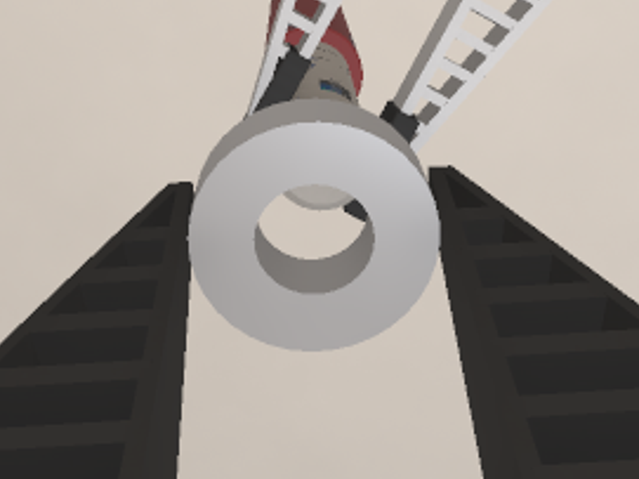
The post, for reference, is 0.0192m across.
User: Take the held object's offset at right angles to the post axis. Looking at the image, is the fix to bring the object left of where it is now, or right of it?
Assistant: The fix is to bring it right.

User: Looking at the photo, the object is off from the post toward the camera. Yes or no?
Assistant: No

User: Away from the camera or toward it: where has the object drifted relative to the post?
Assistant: Away from it

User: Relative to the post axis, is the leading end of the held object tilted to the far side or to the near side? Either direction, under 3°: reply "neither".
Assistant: near side

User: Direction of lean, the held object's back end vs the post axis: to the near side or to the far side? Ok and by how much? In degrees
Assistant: 7° to the far side

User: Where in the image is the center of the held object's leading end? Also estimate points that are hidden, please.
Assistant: (312, 208)

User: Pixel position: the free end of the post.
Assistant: (322, 164)

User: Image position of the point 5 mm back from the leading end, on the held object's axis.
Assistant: (313, 224)

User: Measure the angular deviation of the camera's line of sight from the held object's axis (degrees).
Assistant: 31

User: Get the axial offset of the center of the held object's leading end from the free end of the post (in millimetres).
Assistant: 6.4

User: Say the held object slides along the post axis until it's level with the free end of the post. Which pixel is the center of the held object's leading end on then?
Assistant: (311, 193)

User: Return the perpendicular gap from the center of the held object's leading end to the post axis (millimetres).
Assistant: 5.8
